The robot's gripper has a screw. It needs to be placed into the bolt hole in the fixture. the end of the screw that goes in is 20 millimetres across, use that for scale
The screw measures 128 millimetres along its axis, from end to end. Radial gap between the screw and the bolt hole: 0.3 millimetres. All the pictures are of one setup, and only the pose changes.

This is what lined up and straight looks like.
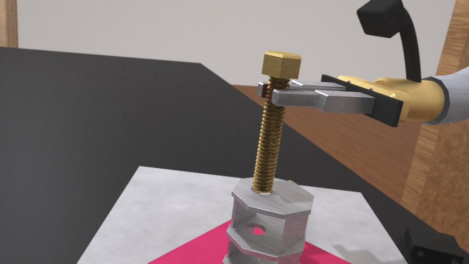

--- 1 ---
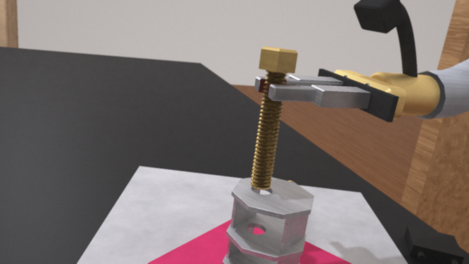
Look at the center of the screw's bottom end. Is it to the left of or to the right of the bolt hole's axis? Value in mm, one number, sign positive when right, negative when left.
-2.0

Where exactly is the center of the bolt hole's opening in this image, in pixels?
(261, 189)

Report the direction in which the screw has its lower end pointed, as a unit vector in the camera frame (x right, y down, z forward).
[-0.12, 0.96, 0.24]

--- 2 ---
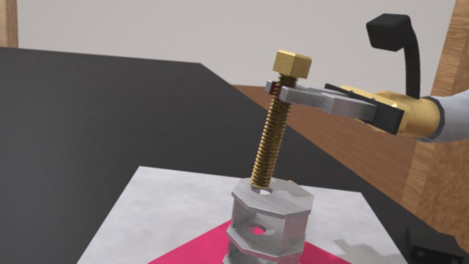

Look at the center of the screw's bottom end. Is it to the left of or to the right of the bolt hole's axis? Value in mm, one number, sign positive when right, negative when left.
-3.2

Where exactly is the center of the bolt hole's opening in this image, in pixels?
(261, 189)

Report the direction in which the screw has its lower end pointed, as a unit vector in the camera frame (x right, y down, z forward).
[-0.24, 0.94, 0.23]

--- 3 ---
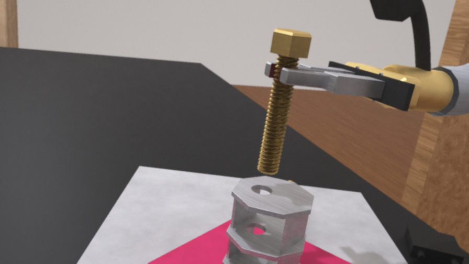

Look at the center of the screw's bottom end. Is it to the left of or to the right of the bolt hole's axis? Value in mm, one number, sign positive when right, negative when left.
2.3

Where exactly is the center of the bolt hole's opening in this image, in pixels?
(261, 189)

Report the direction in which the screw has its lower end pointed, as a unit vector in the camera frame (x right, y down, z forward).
[-0.14, 0.93, 0.34]

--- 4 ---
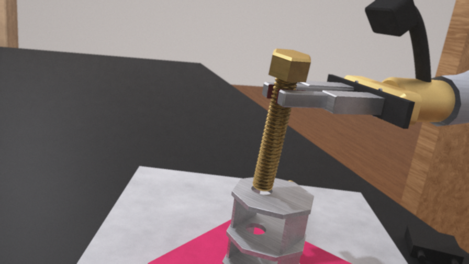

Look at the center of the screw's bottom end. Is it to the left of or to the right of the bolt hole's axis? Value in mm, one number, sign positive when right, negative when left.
0.0

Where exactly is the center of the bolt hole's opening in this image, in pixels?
(261, 189)

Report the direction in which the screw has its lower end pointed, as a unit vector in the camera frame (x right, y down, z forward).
[-0.16, 0.90, 0.41]

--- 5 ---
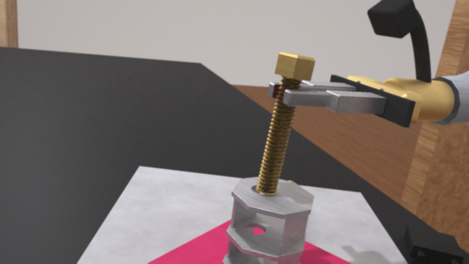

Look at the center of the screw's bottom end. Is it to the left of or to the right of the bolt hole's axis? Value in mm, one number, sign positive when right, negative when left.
3.9

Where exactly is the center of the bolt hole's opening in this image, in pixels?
(261, 189)

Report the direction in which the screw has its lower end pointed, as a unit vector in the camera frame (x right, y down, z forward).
[-0.19, 0.95, 0.25]

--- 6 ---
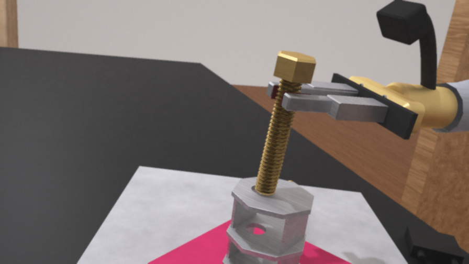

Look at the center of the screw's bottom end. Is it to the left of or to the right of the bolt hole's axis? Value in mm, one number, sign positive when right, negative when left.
2.9

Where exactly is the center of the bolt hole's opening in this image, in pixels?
(261, 189)

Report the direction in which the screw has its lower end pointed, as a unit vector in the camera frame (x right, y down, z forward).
[-0.18, 0.91, 0.36]

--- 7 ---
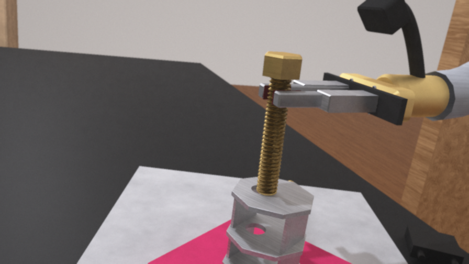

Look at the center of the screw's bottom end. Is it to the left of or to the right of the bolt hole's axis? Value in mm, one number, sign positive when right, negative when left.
4.6

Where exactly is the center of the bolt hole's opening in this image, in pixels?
(261, 189)

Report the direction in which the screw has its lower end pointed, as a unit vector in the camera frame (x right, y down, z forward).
[-0.09, 0.95, 0.30]
